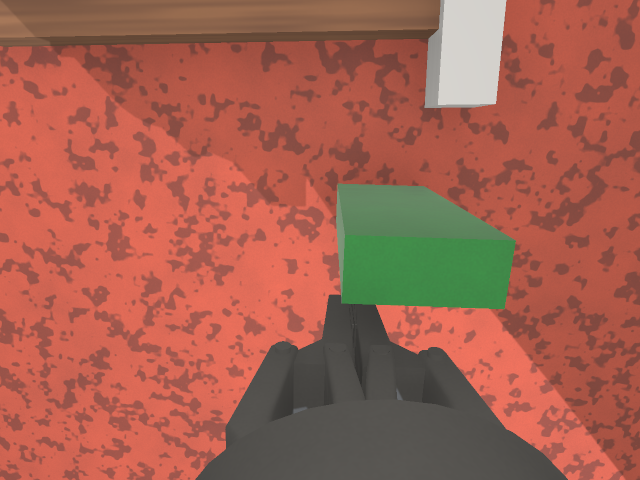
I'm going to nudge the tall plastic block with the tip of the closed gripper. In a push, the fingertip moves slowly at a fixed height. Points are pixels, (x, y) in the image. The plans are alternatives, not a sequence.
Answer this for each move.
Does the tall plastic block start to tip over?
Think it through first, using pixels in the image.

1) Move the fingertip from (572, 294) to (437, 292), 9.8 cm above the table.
Center of mass: (395, 227)
The push is 9.8 cm up, and the edge of the base is 2.4 cm past the center of mass.
Tipping takes table friction over about 0.2, and most tables have more.
Answer: Yes.

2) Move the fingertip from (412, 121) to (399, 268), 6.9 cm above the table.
Center of mass: (395, 227)
The push is 6.9 cm up, and the edge of the base is 1.0 cm past the center of mass.
Tipping takes table friction over about 0.1, and most tables have more.
Answer: Yes.
